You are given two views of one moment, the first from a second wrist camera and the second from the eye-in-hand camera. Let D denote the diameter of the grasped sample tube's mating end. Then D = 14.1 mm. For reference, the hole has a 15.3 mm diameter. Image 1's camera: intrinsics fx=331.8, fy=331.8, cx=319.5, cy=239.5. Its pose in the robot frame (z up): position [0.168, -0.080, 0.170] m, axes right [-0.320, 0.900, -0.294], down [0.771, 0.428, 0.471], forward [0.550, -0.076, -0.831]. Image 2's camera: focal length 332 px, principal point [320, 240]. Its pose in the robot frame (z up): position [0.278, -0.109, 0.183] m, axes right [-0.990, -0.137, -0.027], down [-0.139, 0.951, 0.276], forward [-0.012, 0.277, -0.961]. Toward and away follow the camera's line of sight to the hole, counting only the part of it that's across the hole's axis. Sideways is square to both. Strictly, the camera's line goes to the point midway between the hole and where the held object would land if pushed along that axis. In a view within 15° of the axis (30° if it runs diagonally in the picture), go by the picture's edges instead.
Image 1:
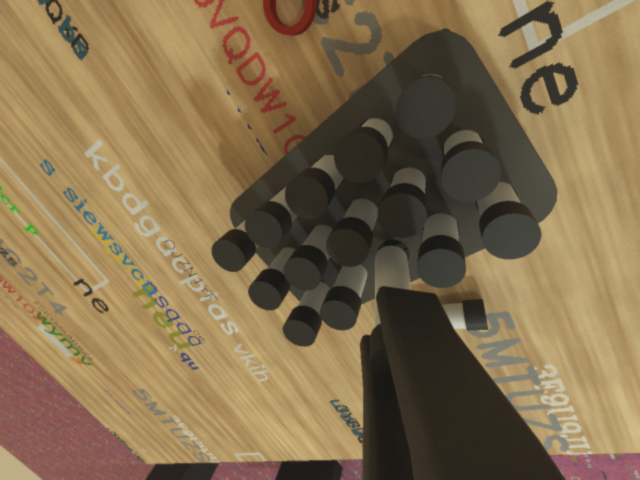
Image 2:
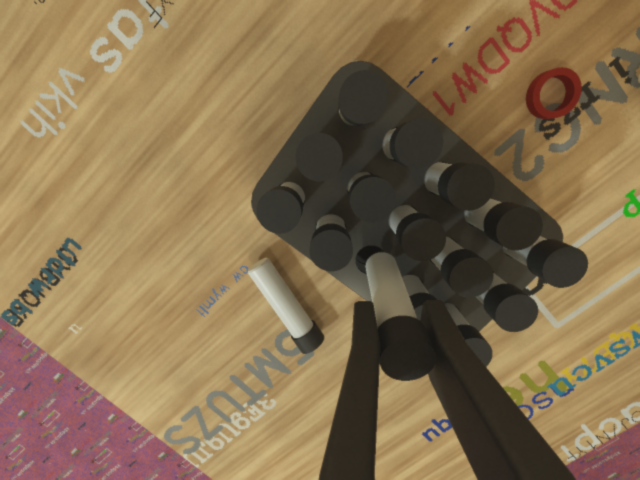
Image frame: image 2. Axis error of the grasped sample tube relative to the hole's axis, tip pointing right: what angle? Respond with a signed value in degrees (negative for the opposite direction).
3

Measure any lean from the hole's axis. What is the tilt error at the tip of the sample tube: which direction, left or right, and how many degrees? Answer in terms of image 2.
Right, 3°

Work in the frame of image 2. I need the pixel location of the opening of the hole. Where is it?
[370, 260]

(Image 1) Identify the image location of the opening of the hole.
[393, 253]

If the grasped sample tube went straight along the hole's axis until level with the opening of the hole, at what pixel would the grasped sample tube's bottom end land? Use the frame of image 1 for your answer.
[393, 247]

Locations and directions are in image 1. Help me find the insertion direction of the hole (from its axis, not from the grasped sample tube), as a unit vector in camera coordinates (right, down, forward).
[0.29, -0.47, 0.83]

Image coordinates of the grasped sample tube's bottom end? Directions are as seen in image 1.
[390, 257]

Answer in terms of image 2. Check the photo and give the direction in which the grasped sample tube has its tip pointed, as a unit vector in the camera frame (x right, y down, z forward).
[0.03, -0.42, 0.91]

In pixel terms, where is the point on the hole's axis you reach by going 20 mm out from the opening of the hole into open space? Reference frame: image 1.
[388, 276]

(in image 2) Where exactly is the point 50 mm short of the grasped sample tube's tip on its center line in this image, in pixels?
[401, 339]

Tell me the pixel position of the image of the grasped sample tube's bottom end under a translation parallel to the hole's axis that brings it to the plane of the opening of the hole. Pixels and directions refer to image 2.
[377, 257]

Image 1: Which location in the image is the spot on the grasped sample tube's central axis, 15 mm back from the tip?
[392, 277]

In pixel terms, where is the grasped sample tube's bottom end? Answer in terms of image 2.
[380, 264]

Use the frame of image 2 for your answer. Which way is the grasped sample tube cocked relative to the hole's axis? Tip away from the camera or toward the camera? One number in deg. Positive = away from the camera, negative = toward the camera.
-8

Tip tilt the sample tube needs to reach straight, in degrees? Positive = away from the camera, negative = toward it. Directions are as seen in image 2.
+8°

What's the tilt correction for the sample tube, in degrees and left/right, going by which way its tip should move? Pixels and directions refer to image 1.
9° right
